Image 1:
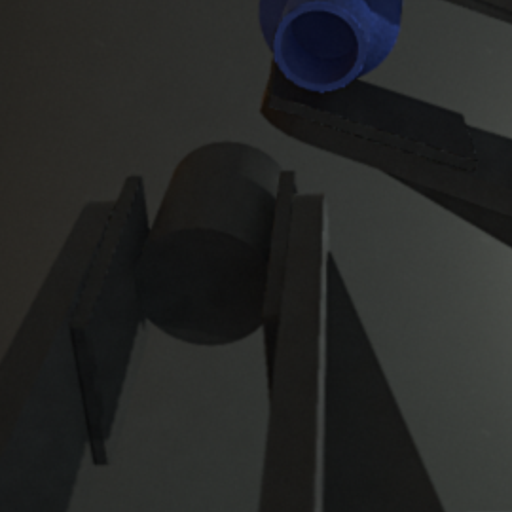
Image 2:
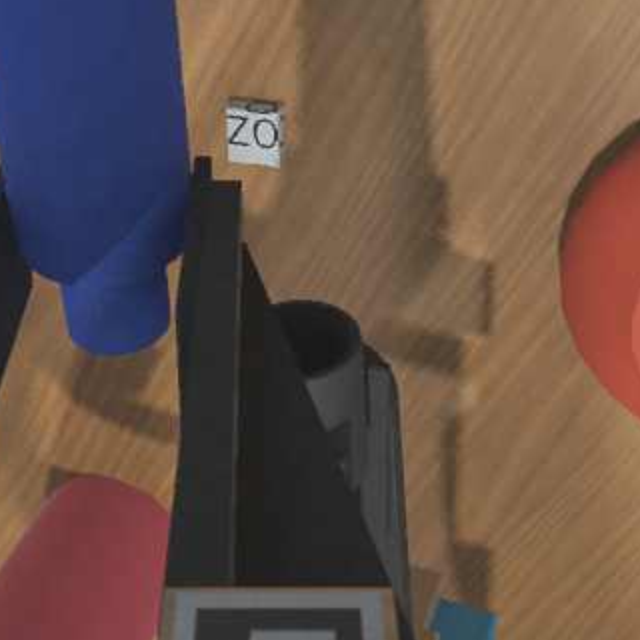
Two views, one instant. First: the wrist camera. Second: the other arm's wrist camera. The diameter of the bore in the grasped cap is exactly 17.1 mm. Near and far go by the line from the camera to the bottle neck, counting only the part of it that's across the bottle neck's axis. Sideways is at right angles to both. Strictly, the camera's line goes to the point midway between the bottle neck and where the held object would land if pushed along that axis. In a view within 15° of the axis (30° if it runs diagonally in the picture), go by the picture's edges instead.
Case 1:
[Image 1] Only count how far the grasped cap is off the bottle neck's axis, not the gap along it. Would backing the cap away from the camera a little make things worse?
Yes
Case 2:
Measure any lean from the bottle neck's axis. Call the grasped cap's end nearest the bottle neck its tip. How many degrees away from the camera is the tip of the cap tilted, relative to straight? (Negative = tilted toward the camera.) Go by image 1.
-3°
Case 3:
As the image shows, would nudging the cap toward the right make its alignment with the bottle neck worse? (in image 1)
No
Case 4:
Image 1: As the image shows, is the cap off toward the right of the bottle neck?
No
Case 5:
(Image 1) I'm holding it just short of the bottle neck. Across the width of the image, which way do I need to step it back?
To the right.
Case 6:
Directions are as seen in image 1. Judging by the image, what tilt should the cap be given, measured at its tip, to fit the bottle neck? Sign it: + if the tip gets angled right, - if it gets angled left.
2°
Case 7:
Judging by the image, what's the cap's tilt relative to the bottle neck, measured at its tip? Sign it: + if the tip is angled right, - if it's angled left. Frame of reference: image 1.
-2°
